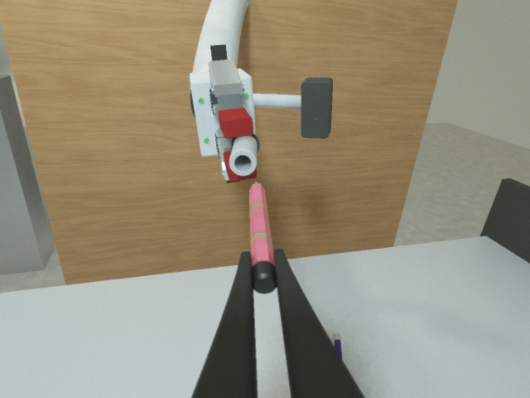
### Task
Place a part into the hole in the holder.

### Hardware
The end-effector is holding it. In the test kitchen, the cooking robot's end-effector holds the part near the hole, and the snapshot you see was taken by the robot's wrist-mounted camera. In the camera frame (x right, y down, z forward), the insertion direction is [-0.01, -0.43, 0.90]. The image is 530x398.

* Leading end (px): [256, 182]
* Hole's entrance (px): [242, 163]
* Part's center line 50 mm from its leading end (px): [259, 223]
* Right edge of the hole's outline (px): [251, 163]
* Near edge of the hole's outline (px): [243, 154]
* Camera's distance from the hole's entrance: 19.7 cm
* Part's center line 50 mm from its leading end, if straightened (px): [254, 224]
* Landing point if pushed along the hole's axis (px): [256, 182]

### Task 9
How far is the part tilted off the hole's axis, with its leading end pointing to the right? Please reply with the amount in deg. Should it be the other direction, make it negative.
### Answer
-2

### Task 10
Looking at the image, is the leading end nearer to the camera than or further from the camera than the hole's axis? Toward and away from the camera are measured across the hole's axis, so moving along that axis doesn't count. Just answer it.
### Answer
Further

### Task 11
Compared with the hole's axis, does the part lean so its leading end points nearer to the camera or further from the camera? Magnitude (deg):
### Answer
Further, 1°
